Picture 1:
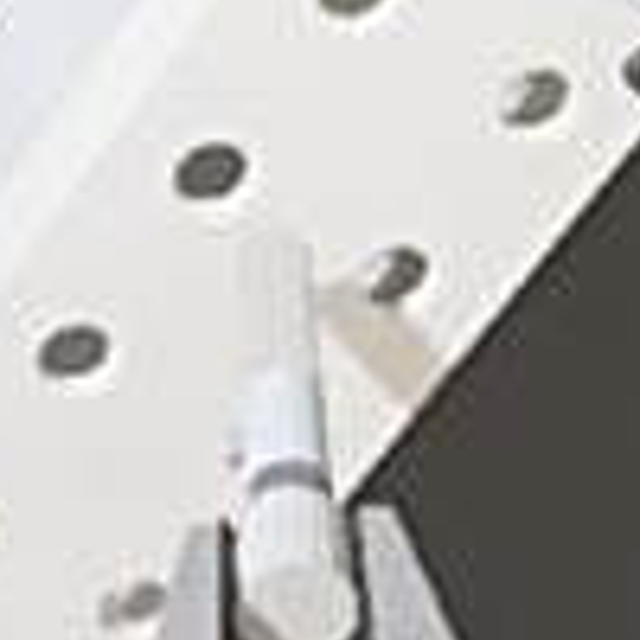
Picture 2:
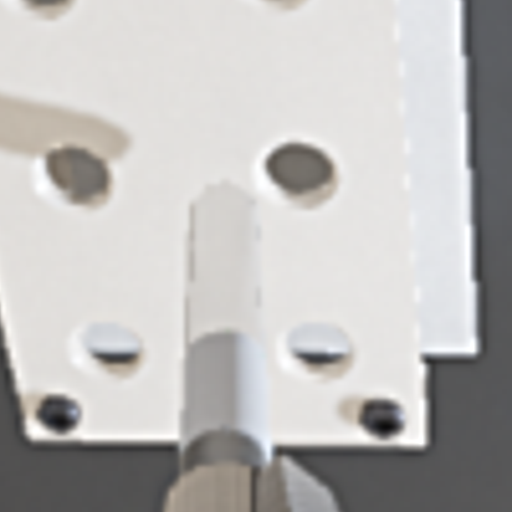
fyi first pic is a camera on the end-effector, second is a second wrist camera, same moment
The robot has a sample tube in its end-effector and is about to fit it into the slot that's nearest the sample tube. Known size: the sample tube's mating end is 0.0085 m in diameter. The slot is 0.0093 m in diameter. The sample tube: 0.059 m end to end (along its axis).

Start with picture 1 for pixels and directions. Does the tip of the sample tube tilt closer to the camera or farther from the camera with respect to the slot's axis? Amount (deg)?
3 degrees farther

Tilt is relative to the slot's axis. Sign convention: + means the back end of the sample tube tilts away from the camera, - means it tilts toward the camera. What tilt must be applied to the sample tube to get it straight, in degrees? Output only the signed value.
+3

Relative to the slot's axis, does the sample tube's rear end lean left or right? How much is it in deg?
8 degrees left

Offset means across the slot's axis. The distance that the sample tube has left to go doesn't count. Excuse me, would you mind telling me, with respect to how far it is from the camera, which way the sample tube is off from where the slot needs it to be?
Too far from the camera

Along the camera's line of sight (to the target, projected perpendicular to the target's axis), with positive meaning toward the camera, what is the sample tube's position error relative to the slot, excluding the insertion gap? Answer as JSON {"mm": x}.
{"mm": -7.1}

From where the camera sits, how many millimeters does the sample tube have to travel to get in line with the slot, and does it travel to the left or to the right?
3.8 mm, to the left
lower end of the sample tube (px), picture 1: (273, 255)
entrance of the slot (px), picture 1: (214, 179)
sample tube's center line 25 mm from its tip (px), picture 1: (281, 380)
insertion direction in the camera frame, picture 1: [-0.21, -0.37, 0.91]
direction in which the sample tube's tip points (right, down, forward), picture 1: [-0.06, -0.36, 0.93]
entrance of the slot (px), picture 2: (296, 175)
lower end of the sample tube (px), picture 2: (224, 210)
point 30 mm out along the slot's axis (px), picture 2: (274, 341)
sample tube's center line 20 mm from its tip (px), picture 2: (224, 310)
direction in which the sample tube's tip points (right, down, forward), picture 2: [0.01, -0.37, 0.93]
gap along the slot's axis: 0.87 cm
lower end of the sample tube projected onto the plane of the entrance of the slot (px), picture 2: (232, 167)
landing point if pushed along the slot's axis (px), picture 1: (260, 217)

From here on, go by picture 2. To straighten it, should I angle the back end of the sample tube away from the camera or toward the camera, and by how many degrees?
Away from the camera, 6 degrees

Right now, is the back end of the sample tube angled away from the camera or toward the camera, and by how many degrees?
Toward the camera, 6 degrees
